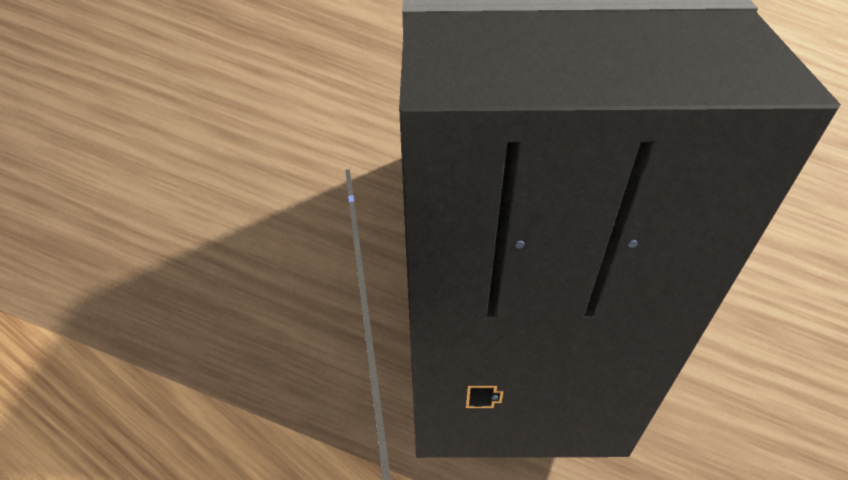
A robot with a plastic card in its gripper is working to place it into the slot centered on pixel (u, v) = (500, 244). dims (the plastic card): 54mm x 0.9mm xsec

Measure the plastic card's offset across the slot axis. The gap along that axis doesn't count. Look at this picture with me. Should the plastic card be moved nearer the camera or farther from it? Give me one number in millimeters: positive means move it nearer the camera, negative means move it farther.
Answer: +5.0 mm
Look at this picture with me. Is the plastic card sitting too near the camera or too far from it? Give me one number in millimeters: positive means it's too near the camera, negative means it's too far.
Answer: -5.0 mm
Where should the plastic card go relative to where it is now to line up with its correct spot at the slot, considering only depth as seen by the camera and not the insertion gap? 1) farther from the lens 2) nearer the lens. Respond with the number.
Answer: 2
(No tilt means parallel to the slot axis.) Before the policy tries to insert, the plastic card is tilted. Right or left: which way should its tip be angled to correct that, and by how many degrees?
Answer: Right, 10 degrees
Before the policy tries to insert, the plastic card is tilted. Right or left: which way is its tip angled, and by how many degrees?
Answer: Left, 10 degrees
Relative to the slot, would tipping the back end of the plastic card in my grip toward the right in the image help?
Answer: No
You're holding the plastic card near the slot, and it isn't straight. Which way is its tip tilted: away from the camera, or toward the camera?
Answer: away
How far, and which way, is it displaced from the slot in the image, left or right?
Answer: 32.1 mm left
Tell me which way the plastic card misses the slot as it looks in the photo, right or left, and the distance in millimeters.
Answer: Left, 32.1 millimeters
